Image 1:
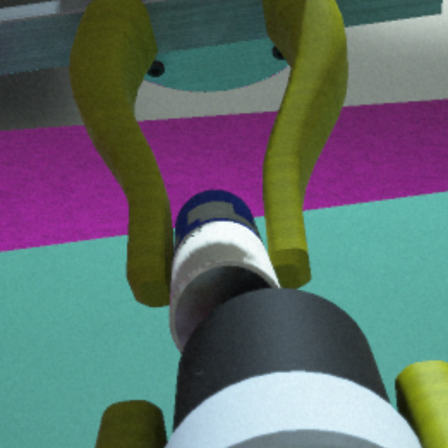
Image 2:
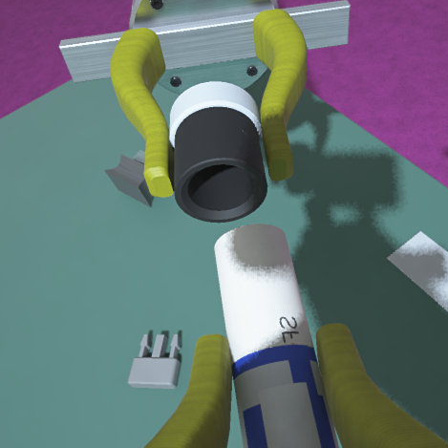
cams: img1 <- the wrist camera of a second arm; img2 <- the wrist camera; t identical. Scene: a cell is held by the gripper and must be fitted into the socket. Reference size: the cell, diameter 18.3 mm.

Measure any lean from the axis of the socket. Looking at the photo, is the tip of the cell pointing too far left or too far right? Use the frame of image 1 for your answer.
It's pointing too far right.
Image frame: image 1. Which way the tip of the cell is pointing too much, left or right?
It points too much to the right.
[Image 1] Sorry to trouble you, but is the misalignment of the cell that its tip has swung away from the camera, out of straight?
No
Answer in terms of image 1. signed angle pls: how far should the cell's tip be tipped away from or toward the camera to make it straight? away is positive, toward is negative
+8°
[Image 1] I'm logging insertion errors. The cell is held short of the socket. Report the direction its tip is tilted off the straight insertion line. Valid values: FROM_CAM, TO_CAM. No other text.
TO_CAM
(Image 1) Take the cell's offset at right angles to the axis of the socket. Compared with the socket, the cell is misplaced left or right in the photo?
Left
